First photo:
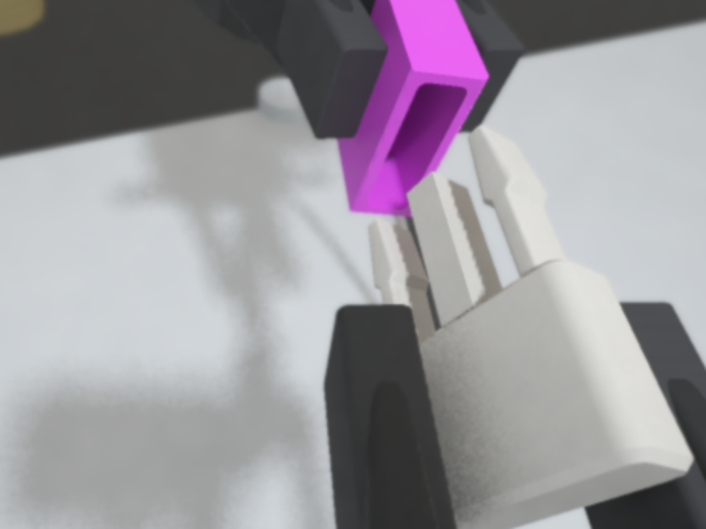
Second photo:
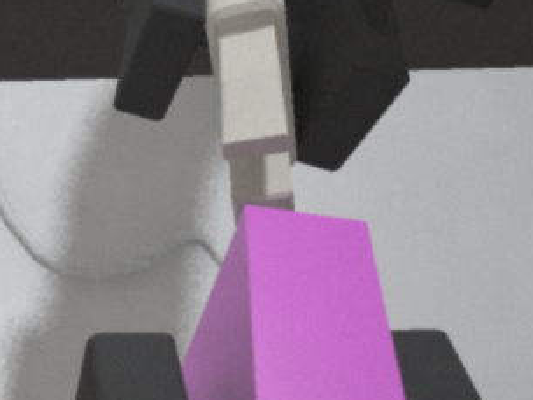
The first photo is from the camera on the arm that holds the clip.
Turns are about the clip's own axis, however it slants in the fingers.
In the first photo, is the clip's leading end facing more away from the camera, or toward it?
Away

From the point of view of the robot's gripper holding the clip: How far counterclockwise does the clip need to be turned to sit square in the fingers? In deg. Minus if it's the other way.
31
